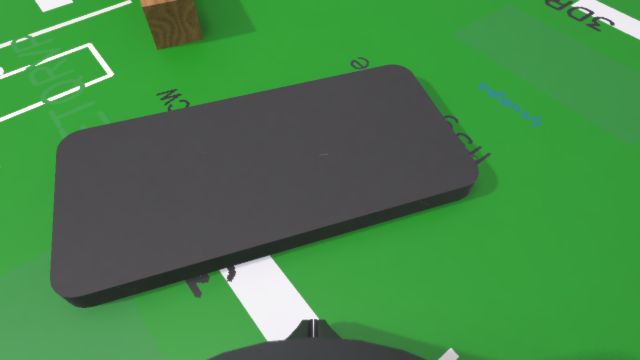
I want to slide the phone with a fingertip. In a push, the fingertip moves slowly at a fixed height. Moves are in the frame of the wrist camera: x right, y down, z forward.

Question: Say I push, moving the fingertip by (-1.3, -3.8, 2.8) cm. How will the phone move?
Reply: It slides along with almost no turn.

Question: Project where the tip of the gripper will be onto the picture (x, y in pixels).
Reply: (277, 193)

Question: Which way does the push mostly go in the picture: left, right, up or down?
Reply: up

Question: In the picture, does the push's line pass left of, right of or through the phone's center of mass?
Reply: Through it

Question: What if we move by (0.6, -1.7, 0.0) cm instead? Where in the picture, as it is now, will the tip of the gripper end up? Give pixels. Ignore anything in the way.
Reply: (334, 270)

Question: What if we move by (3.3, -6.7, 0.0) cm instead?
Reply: (431, 93)

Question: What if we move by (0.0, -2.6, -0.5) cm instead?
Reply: (313, 242)
